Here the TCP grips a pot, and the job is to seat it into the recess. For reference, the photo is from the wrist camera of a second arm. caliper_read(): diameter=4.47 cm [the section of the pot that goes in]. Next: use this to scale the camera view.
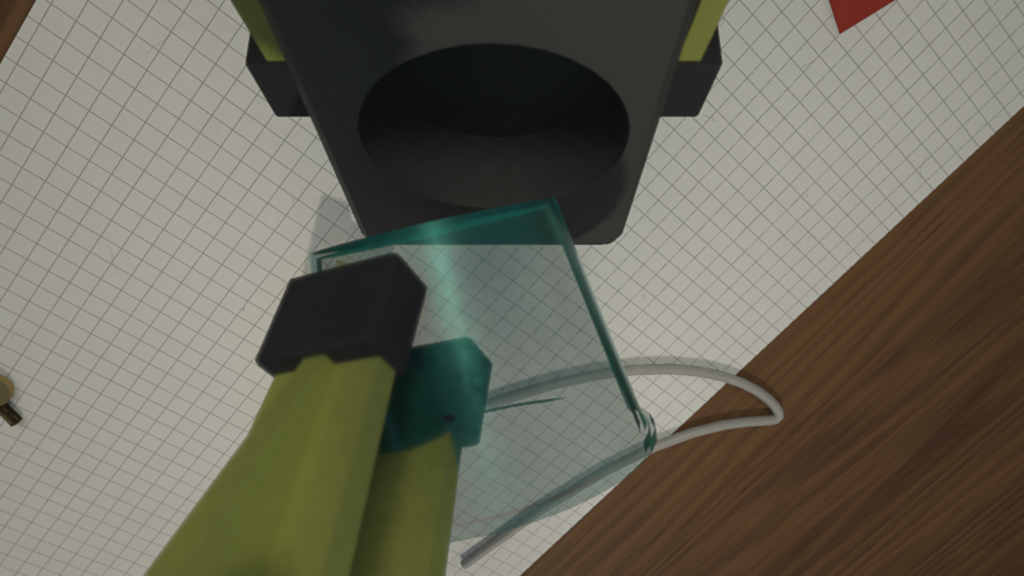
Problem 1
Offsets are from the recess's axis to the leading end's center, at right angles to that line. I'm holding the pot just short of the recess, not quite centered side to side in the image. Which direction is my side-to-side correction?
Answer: Rightward.
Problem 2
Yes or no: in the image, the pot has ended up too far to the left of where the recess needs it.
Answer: Yes
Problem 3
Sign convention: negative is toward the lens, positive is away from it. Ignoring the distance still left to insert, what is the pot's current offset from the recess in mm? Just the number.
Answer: 9.7
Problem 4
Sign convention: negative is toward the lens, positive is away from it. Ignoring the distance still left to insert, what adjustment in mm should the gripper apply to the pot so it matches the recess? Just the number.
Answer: -9.7
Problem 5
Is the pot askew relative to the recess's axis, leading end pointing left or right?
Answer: Left
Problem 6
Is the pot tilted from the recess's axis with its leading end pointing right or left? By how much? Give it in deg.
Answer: 15 degrees left
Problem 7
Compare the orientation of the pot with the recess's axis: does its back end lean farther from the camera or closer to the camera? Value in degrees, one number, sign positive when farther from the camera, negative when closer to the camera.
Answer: 27
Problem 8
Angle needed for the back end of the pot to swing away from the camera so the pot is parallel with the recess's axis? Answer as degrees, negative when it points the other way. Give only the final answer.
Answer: -27
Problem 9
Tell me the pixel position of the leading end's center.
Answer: (434, 227)
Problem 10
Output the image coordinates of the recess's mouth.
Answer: (494, 140)
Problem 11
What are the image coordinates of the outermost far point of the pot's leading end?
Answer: (425, 233)
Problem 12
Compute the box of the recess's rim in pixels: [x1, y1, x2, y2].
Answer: [358, 44, 629, 207]
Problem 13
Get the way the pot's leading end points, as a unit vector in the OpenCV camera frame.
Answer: [-0.23, -0.97, -0.08]
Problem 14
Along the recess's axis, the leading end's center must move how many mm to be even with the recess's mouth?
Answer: 12.3 mm
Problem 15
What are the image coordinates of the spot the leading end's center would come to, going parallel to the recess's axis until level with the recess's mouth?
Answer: (437, 168)
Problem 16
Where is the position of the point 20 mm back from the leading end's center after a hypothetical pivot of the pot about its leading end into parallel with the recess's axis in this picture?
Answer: (429, 332)
